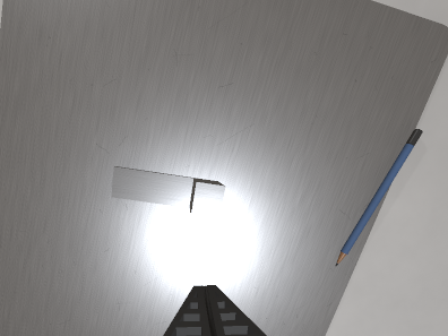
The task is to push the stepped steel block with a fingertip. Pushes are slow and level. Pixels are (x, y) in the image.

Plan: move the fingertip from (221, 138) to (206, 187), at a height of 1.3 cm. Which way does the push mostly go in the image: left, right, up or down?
down

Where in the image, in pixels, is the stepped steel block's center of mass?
(184, 193)

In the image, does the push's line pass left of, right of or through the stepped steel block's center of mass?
Right of it

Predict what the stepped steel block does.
It slides, and turns clockwise by about 35° (seen from above).
